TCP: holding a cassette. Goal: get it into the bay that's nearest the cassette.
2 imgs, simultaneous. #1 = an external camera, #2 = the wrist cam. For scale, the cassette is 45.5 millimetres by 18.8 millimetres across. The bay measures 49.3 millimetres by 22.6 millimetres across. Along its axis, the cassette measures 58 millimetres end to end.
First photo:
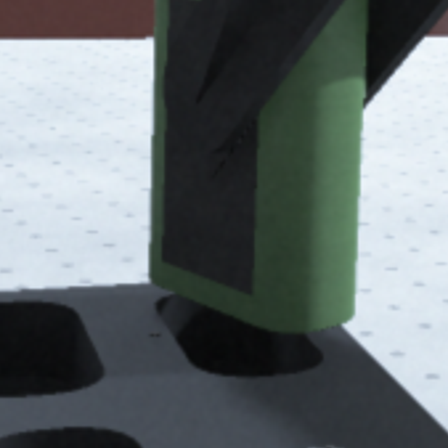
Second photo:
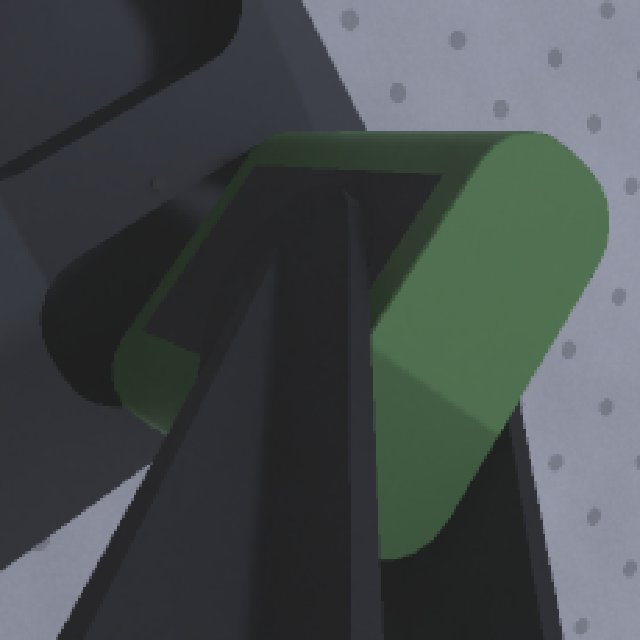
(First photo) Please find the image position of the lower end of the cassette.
(248, 296)
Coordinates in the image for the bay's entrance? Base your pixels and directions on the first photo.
(235, 329)
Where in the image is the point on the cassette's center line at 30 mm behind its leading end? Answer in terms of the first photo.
(254, 131)
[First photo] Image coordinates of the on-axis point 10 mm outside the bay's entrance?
(237, 274)
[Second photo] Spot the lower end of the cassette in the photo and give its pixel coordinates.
(238, 281)
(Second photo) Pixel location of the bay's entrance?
(206, 268)
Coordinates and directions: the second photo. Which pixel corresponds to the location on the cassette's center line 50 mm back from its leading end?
(421, 330)
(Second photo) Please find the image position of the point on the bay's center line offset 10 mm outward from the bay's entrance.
(234, 276)
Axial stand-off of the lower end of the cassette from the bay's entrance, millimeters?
5.4 mm
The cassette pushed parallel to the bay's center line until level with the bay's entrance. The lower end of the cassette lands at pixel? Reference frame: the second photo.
(223, 277)
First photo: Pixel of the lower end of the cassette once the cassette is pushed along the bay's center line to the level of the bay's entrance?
(247, 325)
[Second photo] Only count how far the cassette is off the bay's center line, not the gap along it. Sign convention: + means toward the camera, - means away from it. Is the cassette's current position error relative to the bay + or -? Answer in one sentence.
The error is -.
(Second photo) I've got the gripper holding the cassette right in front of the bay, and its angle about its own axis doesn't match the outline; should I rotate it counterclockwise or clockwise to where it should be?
Rotate it 23° clockwise.
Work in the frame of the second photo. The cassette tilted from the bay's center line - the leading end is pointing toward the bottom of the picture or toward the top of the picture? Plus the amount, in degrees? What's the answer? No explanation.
down, 1 degree
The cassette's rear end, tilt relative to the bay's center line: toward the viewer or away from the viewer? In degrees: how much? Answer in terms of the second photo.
toward, 1 degree
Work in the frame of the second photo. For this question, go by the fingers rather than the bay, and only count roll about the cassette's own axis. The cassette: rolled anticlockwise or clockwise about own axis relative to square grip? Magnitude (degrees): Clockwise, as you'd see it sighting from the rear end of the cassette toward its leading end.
0 degrees
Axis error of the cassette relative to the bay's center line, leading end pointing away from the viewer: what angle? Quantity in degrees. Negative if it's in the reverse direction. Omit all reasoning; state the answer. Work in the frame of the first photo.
0
